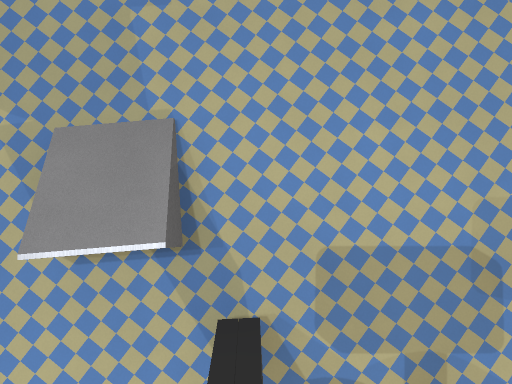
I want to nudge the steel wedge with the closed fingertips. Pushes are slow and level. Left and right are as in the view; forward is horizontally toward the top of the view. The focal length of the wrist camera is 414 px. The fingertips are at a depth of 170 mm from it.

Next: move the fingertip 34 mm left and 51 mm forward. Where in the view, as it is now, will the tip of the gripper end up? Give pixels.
(161, 219)

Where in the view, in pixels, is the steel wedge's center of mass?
(110, 202)

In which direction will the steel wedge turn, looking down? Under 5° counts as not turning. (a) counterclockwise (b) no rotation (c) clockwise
a
